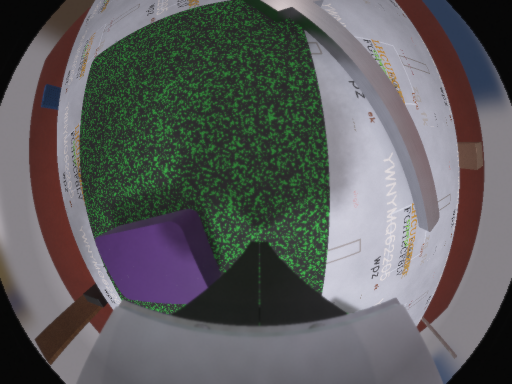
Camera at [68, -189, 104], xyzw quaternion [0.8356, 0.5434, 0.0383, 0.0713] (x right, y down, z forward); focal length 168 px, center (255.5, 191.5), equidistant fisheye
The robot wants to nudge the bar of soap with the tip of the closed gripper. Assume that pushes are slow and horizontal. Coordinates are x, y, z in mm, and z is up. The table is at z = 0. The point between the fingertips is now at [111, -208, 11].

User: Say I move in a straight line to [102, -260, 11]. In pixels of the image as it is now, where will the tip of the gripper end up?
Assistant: [183, 256]

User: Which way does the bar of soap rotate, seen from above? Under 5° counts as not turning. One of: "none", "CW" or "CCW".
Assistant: none
